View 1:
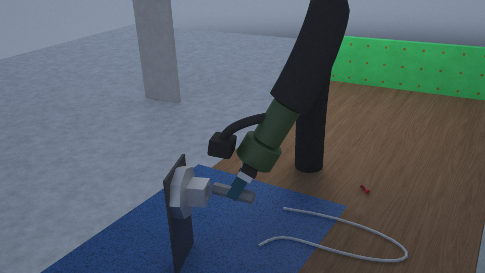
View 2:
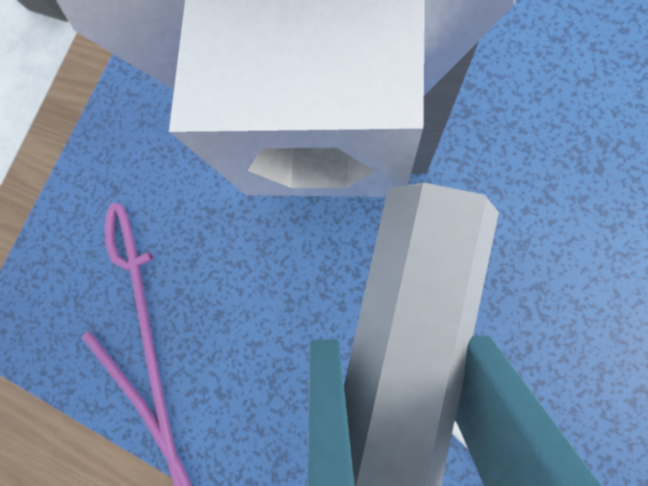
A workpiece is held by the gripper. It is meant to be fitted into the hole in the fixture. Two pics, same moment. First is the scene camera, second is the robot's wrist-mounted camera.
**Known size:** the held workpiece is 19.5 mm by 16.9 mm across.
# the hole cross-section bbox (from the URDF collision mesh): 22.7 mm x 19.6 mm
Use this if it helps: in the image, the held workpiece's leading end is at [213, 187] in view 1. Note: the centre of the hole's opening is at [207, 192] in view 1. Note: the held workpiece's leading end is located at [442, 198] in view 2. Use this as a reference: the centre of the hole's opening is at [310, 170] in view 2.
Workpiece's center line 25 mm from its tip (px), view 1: [228, 191]
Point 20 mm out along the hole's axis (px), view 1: [220, 193]
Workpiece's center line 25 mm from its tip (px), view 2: [412, 337]
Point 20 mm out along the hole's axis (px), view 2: [303, 286]
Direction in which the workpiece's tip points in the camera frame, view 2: [0.23, -0.97, 0.05]
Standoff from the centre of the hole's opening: 3.2 mm
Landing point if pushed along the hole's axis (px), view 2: [442, 181]
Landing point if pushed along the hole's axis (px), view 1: [211, 187]
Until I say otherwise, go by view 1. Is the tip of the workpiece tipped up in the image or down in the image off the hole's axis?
Up
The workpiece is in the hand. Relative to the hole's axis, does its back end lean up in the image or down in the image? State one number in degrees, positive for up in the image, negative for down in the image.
-9
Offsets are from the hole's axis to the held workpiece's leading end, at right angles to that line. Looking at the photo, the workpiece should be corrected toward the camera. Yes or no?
Yes
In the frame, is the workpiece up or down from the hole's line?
It's up from the line in the frame.
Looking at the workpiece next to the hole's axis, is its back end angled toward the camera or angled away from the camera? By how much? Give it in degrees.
Toward, 7°
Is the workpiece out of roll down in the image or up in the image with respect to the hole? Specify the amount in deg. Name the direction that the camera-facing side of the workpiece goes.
Up, 3°
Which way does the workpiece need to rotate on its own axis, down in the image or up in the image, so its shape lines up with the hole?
Down
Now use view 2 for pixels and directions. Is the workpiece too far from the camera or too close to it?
Too far from the camera, by 5.0 mm.
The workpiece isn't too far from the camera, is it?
Yes, it is.
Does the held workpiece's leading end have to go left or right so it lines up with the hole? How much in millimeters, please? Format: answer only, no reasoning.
Left, 23.2 mm
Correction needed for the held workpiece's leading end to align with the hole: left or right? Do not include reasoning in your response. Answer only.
Left
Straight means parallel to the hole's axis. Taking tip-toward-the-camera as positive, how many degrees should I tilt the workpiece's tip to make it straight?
-4 degrees
